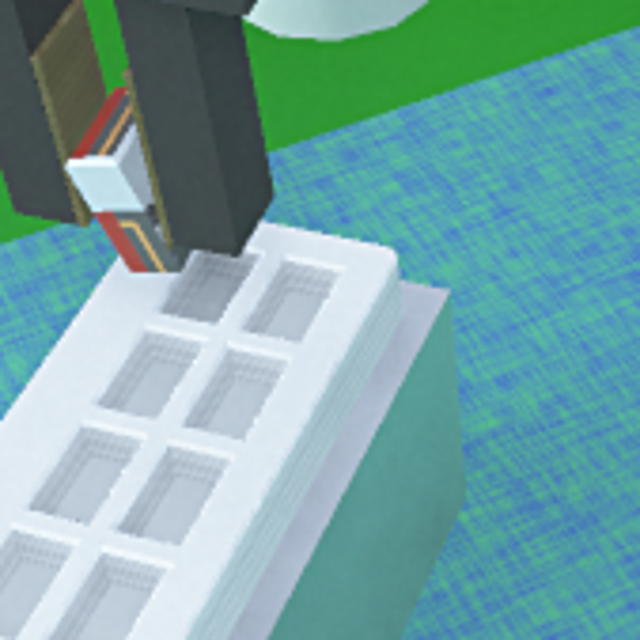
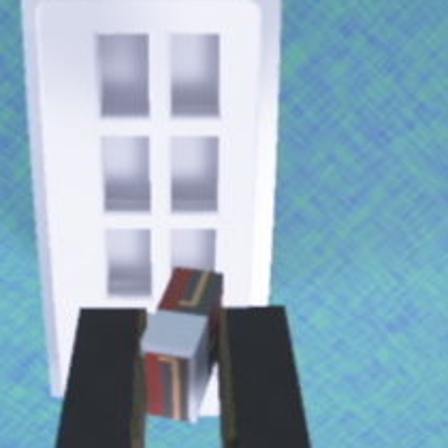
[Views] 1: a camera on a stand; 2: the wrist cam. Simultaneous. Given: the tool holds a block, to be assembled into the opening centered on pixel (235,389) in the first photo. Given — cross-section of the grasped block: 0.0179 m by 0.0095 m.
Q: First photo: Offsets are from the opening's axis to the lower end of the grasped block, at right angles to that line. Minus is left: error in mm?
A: -4.2 mm
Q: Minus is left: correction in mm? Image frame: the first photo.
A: 4.2 mm
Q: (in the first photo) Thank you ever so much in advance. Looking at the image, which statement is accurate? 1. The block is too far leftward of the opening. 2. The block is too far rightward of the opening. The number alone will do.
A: 1
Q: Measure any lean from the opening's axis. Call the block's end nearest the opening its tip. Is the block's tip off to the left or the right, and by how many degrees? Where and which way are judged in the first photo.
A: The right, 15°
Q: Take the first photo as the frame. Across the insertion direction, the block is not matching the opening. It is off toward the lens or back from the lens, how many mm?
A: Toward the lens, 7.4 mm.
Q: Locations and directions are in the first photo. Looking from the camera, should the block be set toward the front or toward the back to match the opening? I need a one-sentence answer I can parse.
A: It should be set toward the back.
